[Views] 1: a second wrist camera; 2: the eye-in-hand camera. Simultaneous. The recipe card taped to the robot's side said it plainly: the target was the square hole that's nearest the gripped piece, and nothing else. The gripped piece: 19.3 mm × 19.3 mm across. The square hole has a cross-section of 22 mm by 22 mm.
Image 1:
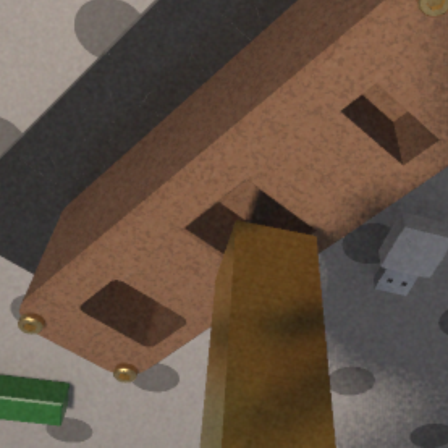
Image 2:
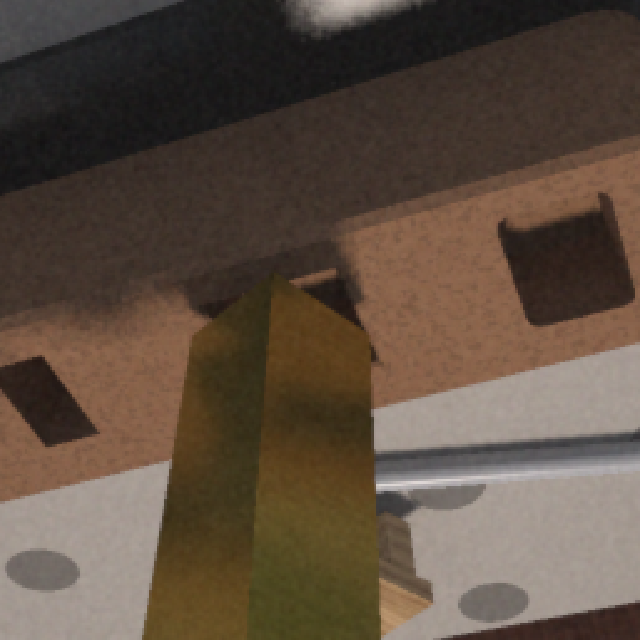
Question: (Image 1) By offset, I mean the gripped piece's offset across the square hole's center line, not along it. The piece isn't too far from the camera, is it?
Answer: Yes, it is.

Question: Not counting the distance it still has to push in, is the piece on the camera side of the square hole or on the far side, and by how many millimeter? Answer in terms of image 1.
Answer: On the far side, 3.8 mm.

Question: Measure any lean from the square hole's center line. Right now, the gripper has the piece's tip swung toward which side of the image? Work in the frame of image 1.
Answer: Left

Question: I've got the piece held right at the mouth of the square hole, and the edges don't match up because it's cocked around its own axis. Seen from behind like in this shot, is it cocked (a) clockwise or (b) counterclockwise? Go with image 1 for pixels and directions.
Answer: b

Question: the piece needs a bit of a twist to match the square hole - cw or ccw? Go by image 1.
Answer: cw

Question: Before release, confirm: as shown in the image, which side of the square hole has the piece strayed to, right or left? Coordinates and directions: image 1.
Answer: Right

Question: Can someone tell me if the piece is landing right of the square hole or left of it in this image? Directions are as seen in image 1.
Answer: It's landing right of it.

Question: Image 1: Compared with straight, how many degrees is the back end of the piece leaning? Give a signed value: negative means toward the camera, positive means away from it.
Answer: -2°
